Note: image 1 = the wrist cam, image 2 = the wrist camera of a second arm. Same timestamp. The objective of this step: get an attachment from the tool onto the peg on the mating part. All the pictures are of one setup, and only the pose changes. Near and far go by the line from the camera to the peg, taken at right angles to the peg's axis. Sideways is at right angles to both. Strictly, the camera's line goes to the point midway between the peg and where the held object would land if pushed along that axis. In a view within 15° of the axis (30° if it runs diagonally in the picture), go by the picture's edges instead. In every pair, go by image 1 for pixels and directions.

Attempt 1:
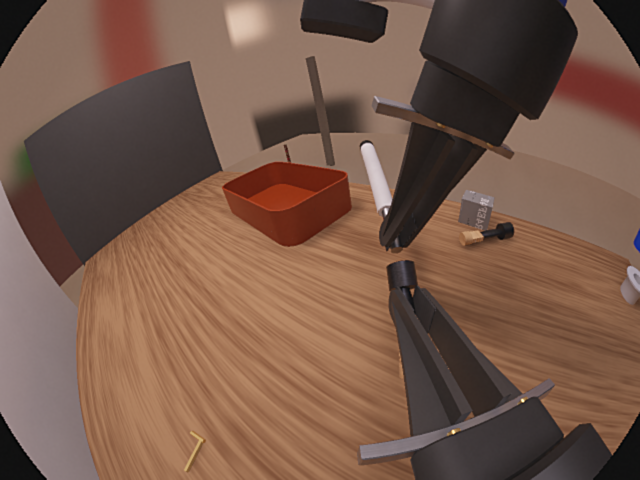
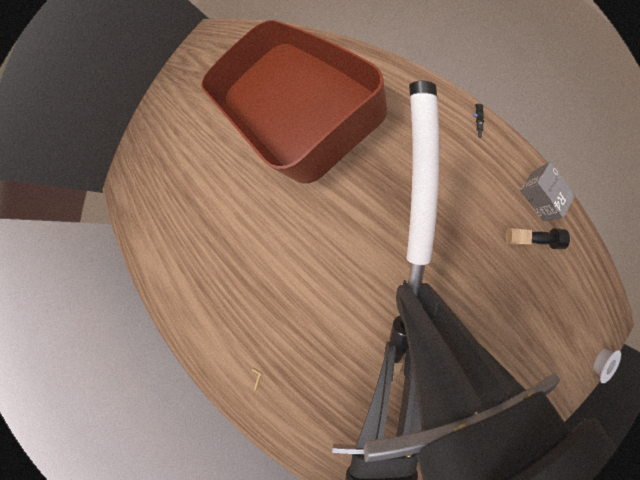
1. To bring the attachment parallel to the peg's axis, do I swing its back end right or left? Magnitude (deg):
Right, 4°

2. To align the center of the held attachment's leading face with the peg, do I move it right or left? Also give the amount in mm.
0 mm

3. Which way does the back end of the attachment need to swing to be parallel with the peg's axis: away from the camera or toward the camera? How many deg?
Toward, 10°
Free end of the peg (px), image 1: (396,250)

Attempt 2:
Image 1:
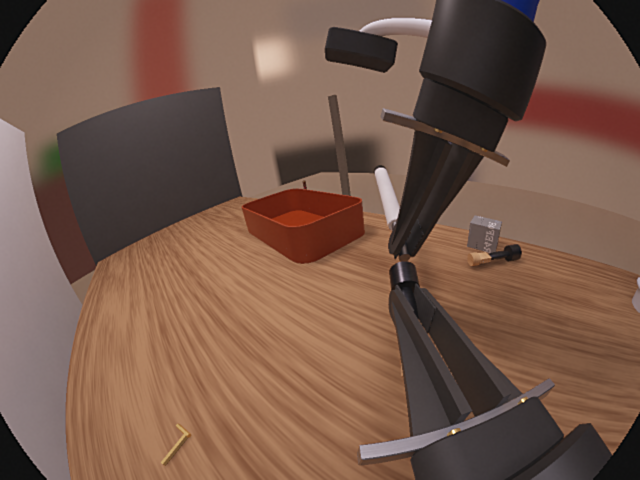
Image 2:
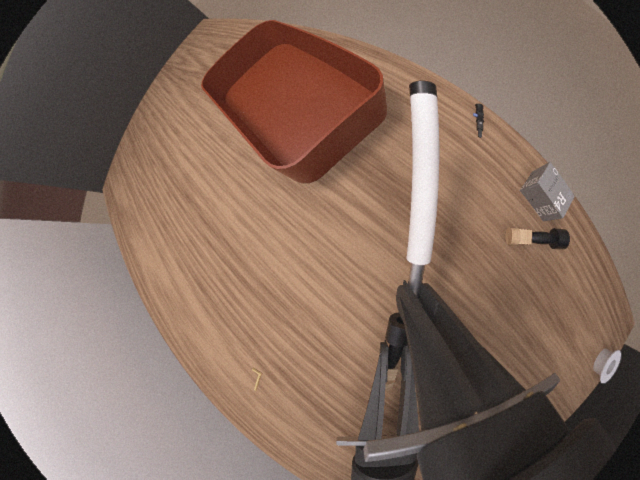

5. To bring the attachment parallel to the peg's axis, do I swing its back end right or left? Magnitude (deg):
Right, 1°

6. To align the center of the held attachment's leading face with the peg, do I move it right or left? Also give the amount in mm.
Right, 4 mm

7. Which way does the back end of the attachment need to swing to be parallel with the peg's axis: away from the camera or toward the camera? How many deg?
Away, 2°
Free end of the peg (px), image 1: (404,258)

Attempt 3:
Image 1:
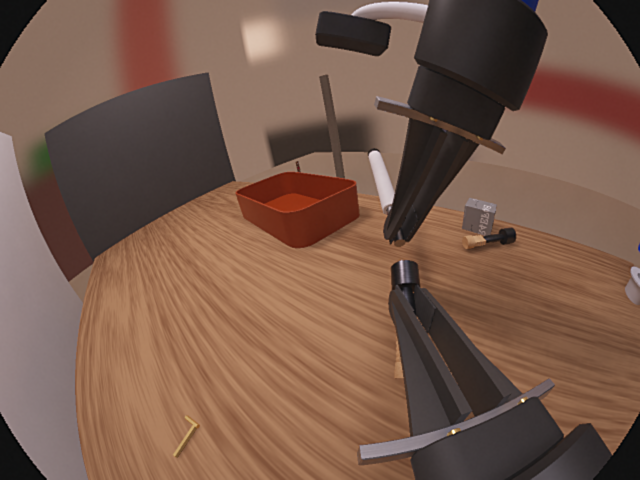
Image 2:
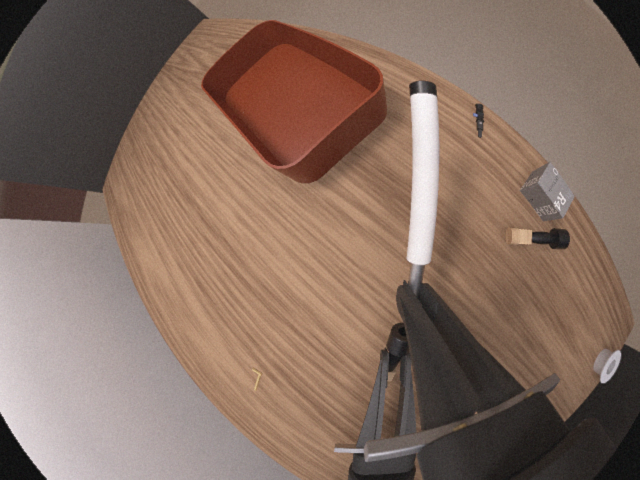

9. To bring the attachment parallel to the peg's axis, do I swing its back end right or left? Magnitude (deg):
Right, 6°

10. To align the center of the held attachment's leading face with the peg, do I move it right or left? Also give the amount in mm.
Right, 1 mm

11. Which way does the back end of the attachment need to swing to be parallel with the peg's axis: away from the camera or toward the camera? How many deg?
Toward, 3°
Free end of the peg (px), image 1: (399,243)

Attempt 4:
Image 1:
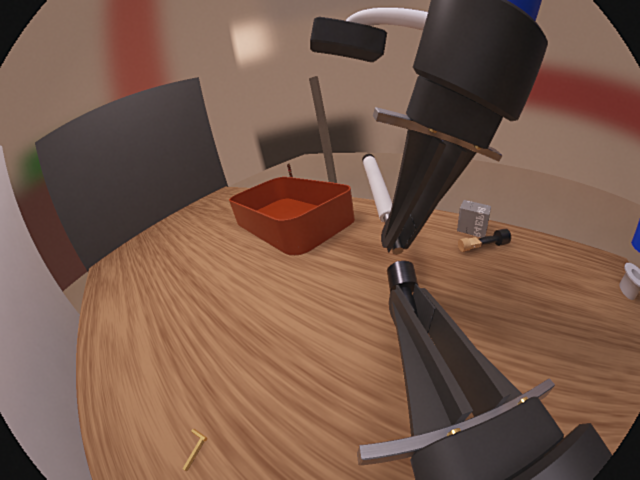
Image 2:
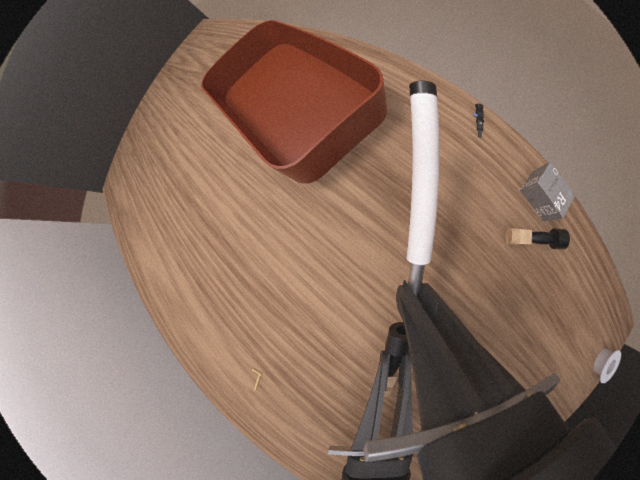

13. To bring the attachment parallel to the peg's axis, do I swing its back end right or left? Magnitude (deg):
Right, 2°

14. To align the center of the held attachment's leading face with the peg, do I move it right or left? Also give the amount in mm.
Right, 2 mm

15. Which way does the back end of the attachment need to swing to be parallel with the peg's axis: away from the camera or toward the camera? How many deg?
Away, 2°
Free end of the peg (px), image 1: (398,251)

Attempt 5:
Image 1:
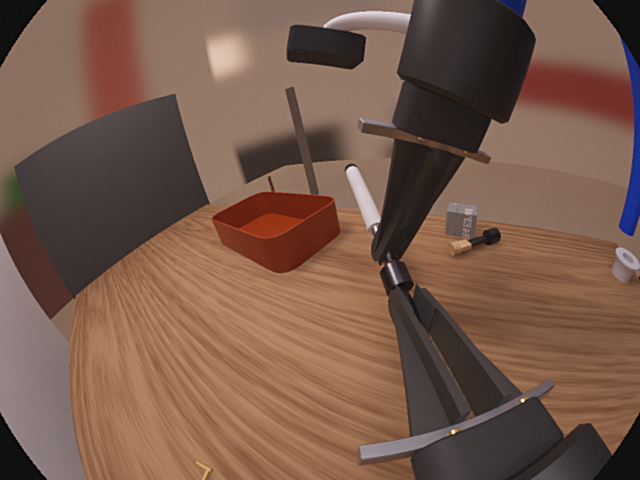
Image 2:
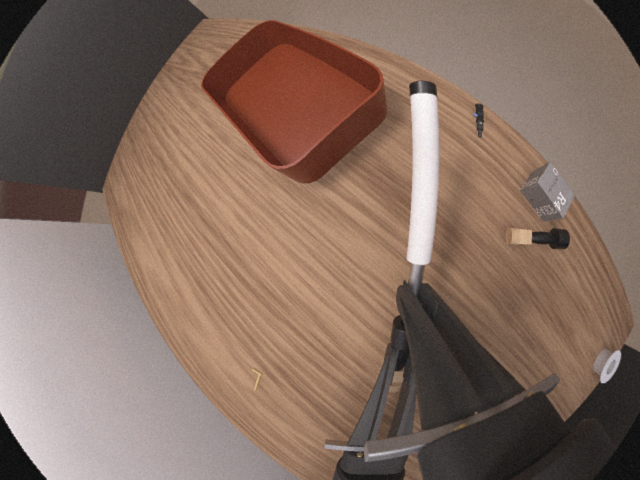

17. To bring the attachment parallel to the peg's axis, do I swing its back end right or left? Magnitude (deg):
Left, 2°

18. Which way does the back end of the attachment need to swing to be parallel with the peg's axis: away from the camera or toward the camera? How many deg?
Toward, 1°
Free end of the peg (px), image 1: (389,263)
